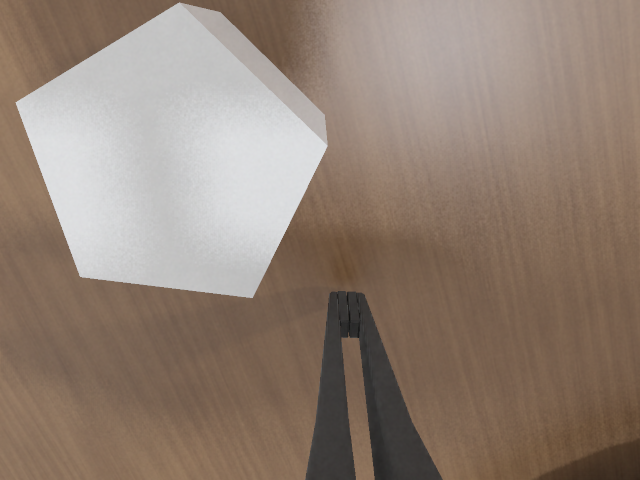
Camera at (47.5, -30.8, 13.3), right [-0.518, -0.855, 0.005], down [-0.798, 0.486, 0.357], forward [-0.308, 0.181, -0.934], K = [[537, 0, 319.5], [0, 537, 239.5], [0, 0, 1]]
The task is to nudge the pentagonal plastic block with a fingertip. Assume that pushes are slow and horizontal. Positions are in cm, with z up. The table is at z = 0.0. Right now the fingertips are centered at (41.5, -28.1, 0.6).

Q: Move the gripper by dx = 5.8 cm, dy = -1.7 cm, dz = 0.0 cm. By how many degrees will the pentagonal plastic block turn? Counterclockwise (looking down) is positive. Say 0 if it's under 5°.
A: 34

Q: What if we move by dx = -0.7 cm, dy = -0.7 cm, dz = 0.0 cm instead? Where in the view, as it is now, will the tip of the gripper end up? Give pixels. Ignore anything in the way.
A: (382, 304)

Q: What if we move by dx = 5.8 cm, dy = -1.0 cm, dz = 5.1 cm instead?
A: (212, 112)
